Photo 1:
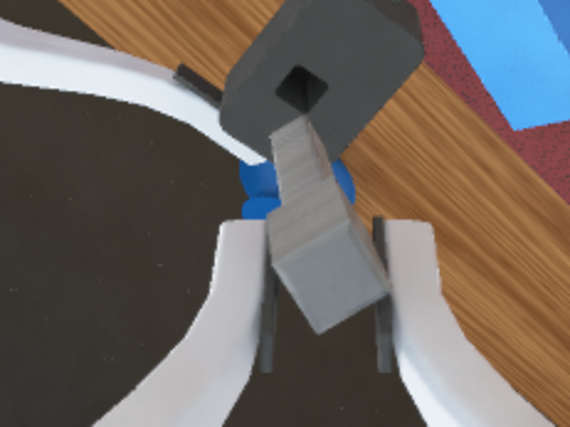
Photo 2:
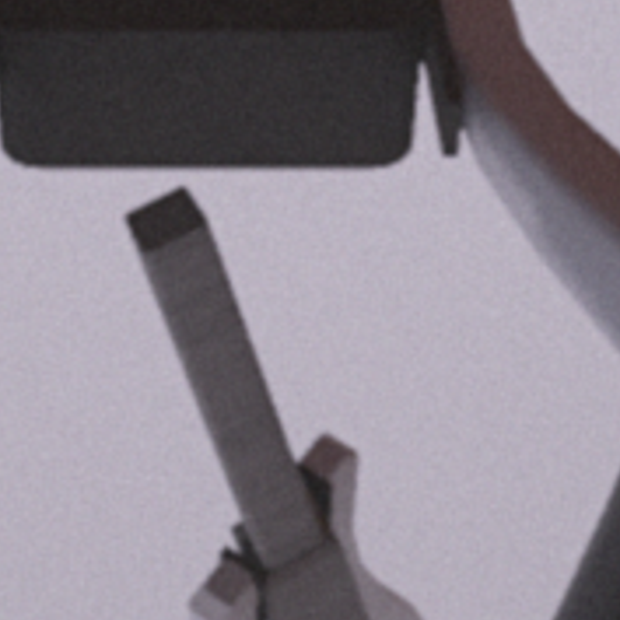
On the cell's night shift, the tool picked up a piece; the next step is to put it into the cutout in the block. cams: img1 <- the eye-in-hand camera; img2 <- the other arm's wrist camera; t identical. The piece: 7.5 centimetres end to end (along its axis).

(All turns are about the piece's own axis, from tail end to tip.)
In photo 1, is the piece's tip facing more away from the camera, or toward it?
Away
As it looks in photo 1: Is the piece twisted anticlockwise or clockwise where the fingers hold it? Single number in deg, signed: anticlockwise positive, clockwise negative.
31
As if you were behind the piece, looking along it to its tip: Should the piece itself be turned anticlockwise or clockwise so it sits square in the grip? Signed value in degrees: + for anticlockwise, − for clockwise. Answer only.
-31
